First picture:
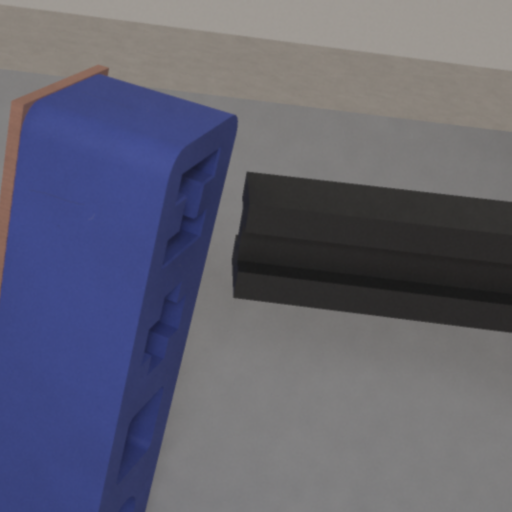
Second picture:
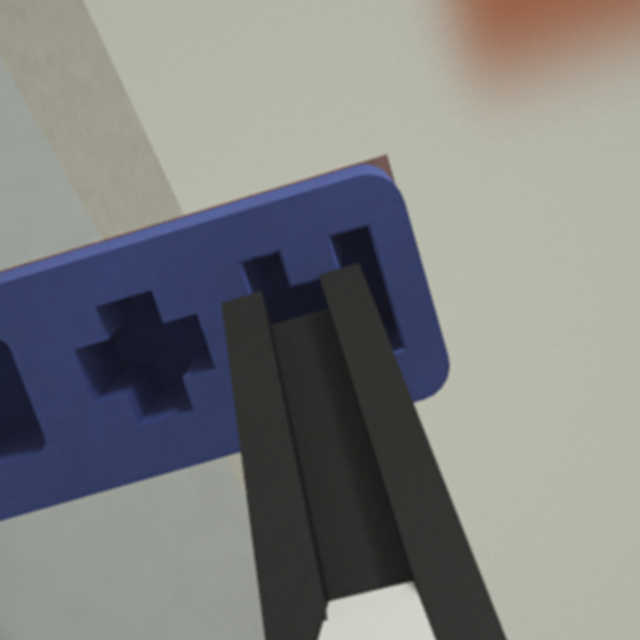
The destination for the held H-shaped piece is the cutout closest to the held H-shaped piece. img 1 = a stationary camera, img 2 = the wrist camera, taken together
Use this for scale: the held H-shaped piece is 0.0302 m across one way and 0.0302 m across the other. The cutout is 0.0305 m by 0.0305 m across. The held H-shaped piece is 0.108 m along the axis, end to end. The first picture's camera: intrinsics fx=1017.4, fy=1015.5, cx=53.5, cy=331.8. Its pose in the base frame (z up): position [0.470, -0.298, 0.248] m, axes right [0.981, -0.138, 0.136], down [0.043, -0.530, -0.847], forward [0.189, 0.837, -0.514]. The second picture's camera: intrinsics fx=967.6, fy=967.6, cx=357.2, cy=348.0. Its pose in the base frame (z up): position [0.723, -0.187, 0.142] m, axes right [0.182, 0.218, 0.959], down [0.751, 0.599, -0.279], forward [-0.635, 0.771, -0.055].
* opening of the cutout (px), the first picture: x=191, y=207
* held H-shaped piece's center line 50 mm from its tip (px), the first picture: x=404, y=253

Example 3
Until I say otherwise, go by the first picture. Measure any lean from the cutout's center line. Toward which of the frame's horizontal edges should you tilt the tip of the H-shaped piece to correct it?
Toward the top edge

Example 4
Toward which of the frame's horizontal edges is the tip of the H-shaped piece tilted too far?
Toward the bottom edge
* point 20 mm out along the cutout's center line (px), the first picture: x=252, y=228
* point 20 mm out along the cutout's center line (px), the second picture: x=321, y=324
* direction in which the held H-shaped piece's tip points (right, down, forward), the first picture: [-0.99, -0.13, 0.09]
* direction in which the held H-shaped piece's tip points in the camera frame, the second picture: [-0.18, -0.53, 0.83]
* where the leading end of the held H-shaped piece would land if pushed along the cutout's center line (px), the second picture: x=309, y=325
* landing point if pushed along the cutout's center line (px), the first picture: x=192, y=217
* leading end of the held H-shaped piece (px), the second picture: x=307, y=340
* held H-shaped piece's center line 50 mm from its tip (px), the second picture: x=346, y=488

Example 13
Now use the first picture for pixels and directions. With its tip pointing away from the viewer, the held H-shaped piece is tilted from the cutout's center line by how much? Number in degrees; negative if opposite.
-18.0

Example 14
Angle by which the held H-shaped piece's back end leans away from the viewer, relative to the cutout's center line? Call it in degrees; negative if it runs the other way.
18.0
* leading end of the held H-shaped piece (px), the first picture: x=240, y=233

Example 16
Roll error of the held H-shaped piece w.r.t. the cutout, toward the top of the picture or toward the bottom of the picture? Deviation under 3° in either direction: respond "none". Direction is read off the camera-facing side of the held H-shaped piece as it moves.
none

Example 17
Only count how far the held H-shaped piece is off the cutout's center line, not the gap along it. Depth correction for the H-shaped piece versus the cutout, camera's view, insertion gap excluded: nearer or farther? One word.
nearer
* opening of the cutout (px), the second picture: x=323, y=306

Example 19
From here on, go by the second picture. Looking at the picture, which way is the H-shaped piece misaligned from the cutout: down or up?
Down

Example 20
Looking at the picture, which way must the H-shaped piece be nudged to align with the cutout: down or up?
Up
